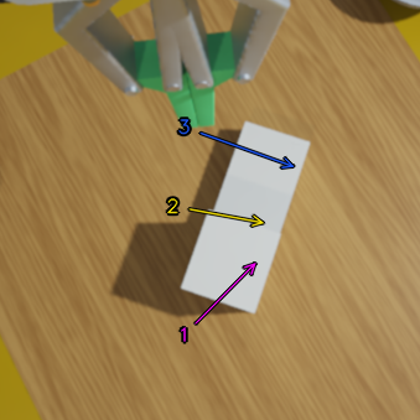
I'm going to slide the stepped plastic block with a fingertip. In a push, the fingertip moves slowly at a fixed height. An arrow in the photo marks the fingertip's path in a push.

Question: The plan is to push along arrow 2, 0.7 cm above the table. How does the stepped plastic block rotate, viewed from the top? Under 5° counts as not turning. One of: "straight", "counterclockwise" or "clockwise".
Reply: clockwise
